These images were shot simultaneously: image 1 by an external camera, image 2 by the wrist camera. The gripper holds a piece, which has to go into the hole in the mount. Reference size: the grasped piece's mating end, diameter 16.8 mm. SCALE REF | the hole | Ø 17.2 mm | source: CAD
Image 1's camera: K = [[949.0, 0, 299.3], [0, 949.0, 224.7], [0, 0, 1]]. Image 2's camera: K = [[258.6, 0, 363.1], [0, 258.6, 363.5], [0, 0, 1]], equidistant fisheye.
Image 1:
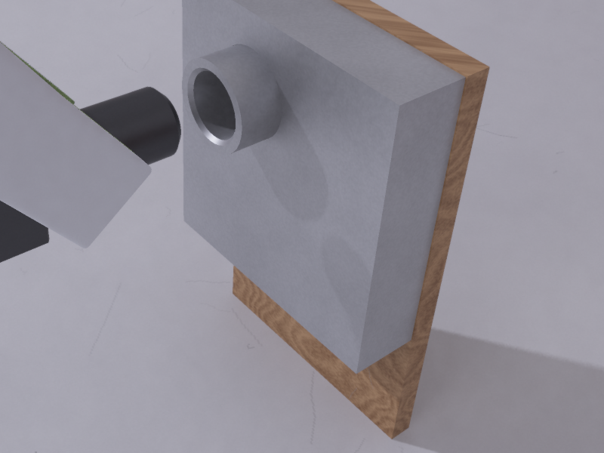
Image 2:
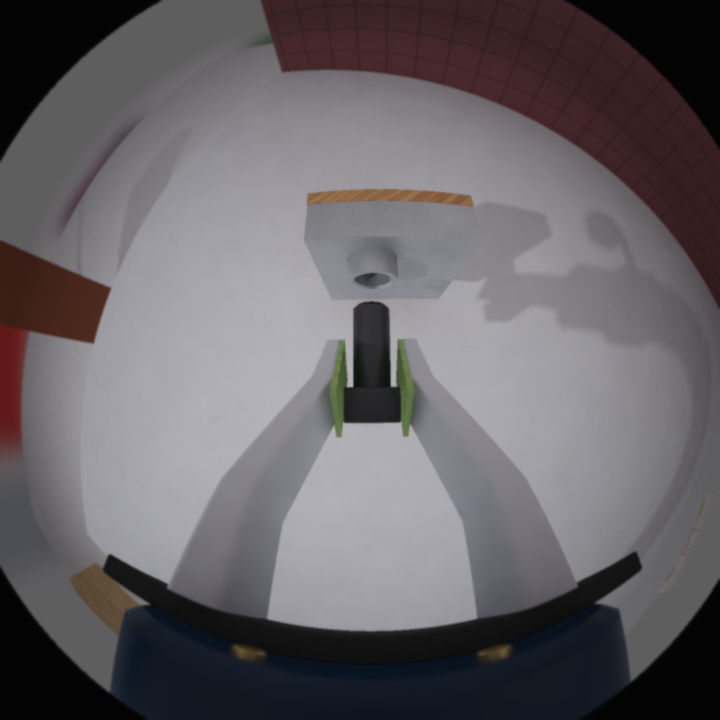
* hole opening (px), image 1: [210, 107]
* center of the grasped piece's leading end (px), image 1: [165, 119]
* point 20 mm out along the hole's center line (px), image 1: [139, 133]
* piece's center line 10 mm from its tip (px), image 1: [128, 132]
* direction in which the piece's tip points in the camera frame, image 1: [0.76, -0.36, 0.54]
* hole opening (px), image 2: [372, 281]
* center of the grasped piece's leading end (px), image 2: [371, 305]
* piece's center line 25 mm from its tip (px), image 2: [371, 360]
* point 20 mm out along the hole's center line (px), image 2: [373, 322]
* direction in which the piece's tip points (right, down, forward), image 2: [-0.01, -1.00, 0.09]
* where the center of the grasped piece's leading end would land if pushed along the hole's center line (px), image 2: [370, 281]
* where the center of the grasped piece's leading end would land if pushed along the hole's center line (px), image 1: [208, 103]
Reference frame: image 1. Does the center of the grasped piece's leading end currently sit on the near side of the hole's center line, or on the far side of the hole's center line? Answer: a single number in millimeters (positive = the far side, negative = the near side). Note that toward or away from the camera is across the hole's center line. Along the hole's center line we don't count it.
0.6
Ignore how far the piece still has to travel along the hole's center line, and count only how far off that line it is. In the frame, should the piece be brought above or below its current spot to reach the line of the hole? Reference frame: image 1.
Below
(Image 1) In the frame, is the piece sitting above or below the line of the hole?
Above
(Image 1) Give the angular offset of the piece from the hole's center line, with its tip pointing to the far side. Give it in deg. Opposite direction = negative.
0
